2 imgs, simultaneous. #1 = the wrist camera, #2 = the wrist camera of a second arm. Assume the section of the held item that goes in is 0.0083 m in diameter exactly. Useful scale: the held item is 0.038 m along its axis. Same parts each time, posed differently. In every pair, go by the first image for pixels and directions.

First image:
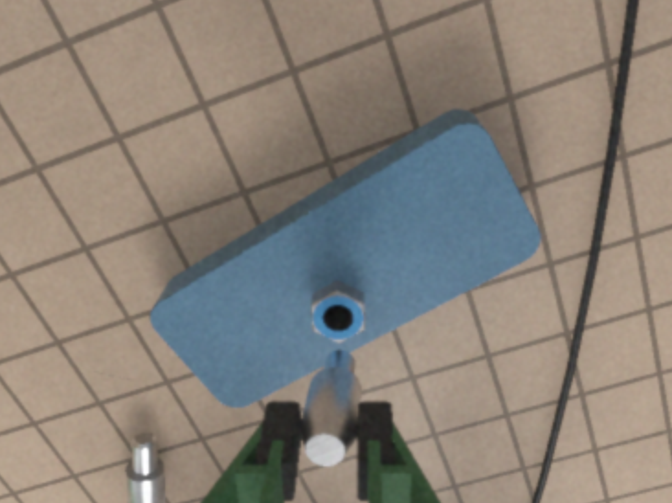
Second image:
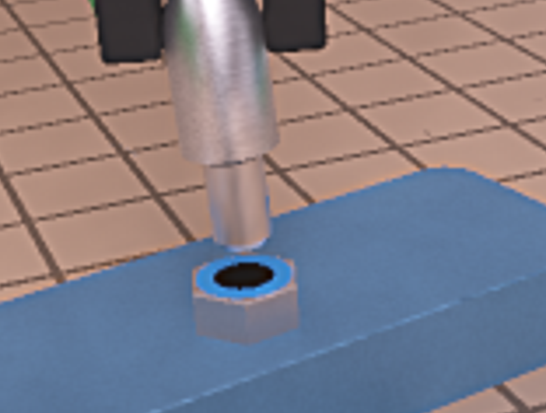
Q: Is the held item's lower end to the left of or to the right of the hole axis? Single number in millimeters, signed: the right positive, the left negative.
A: 1.4
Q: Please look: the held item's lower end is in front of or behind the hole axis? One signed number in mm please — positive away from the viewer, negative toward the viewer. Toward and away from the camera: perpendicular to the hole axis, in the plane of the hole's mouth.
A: 8.2
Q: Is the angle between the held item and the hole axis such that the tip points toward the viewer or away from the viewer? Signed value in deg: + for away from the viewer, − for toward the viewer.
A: 3
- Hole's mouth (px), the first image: (338, 318)
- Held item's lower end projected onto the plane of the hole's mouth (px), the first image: (341, 343)
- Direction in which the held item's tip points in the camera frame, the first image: [0.06, -0.42, 0.91]
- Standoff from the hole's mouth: 9.1 mm

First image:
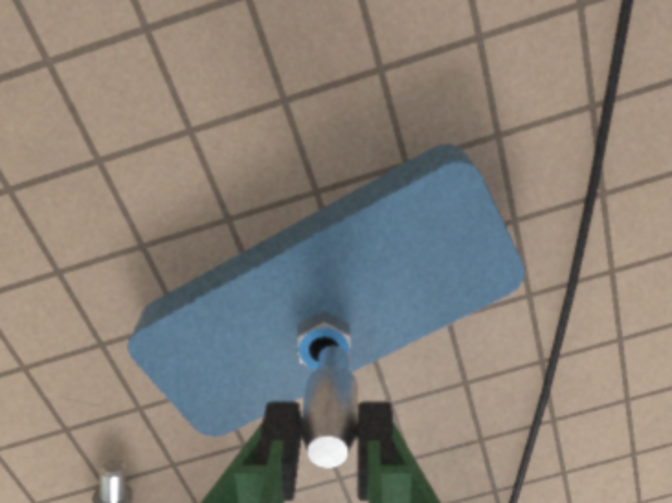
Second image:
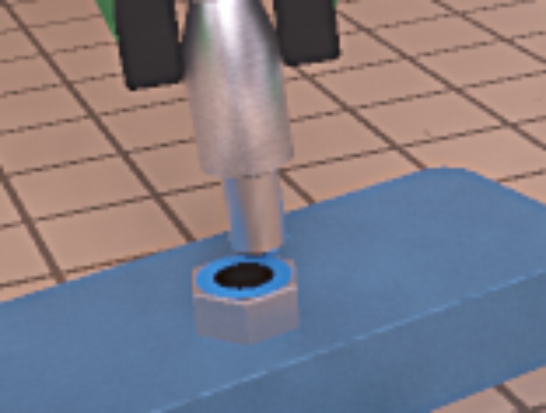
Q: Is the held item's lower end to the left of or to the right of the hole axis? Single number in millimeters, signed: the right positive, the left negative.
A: 2.7
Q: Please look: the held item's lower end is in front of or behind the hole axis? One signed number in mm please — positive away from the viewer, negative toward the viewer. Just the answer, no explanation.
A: -0.2
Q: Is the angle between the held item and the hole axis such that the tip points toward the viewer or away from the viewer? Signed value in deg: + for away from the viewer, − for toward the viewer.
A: 0
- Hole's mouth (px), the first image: (324, 349)
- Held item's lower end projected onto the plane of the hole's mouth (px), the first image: (333, 348)
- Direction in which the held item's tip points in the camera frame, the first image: [0.00, -0.46, 0.89]
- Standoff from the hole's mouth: 4.0 mm

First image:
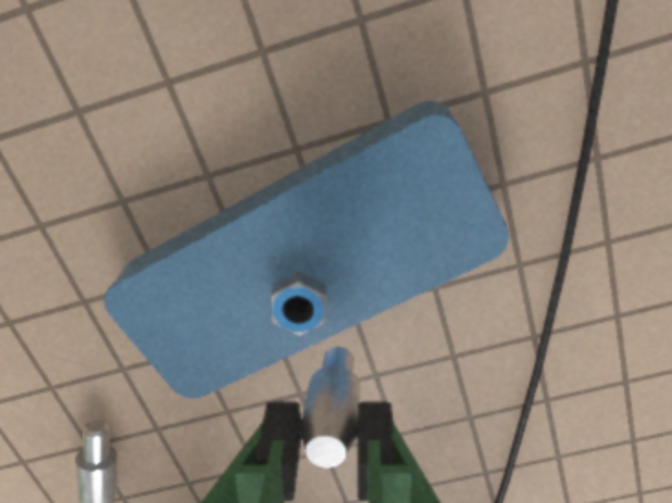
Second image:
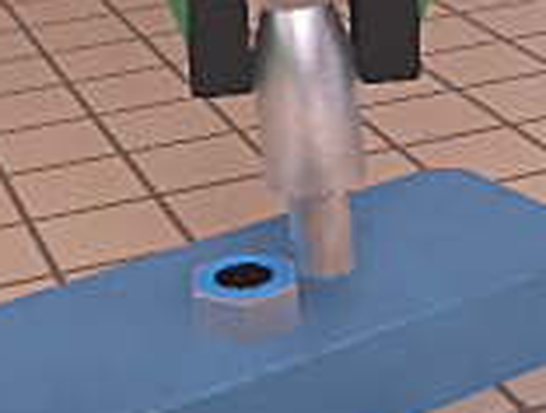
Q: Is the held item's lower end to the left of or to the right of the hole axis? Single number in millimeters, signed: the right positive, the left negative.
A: 12.6
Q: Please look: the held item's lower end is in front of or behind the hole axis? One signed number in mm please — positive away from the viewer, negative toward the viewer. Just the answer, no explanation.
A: 10.2
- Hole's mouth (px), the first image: (298, 309)
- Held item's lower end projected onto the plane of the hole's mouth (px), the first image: (339, 346)
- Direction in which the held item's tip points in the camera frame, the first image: [0.05, -0.46, 0.89]
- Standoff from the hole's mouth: 5.3 mm
